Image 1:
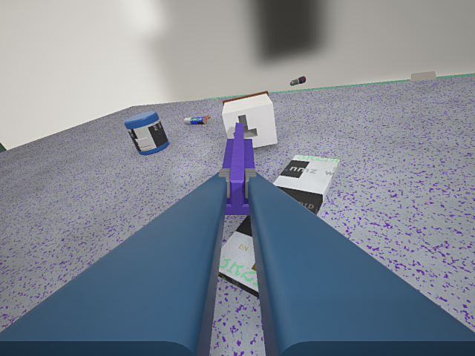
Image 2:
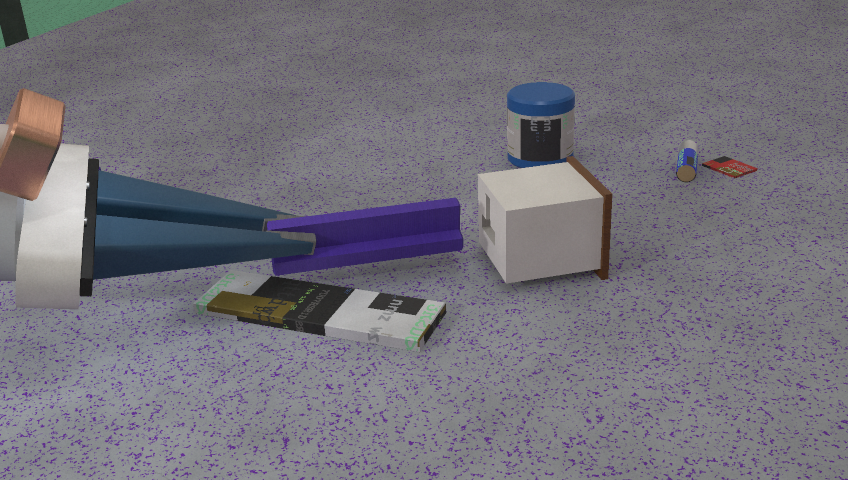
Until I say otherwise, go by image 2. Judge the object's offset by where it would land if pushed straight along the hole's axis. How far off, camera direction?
5.7 mm too far from the camera.
